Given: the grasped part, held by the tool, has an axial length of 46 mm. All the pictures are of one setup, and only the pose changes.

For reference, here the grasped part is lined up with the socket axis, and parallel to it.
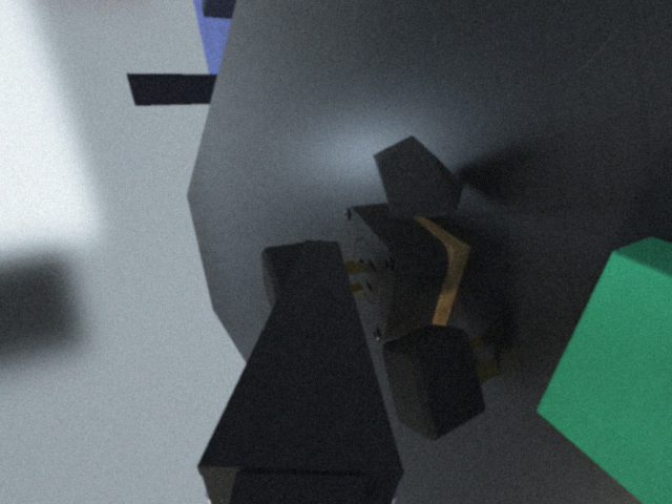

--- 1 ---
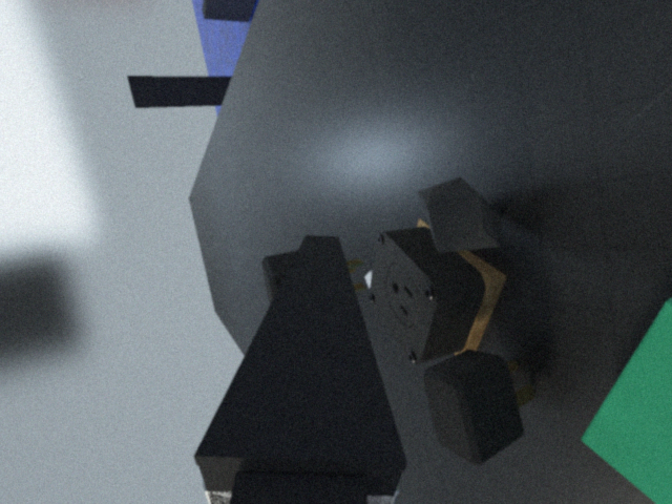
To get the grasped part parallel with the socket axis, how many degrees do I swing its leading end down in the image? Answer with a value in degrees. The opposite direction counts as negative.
2

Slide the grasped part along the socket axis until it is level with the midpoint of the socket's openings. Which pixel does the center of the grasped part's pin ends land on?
[396, 264]

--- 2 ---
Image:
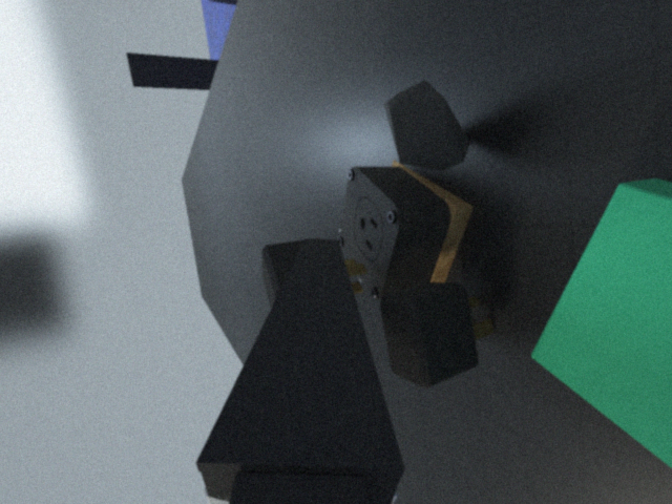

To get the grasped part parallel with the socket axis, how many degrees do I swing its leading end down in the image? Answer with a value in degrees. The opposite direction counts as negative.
3

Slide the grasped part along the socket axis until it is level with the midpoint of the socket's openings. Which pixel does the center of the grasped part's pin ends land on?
[370, 269]

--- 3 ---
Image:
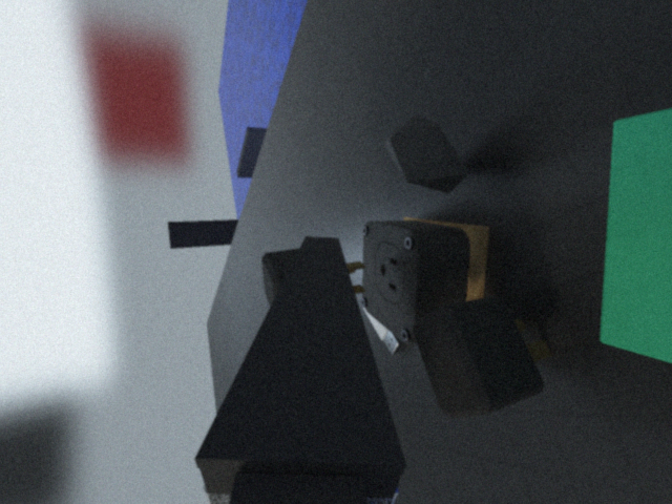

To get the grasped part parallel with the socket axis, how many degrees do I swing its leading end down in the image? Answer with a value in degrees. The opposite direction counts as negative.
5

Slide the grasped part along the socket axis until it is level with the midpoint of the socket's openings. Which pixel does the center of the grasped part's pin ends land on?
[383, 270]

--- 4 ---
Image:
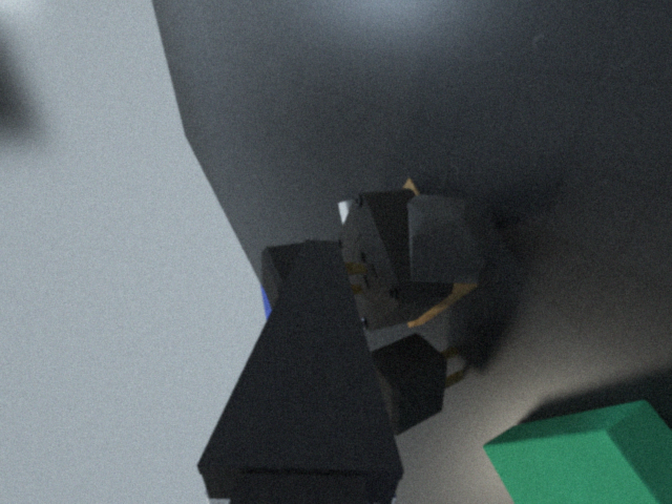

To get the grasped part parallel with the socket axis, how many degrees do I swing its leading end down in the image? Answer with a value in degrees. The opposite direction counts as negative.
-1

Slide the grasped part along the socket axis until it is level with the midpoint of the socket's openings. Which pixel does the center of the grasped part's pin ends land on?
[363, 271]
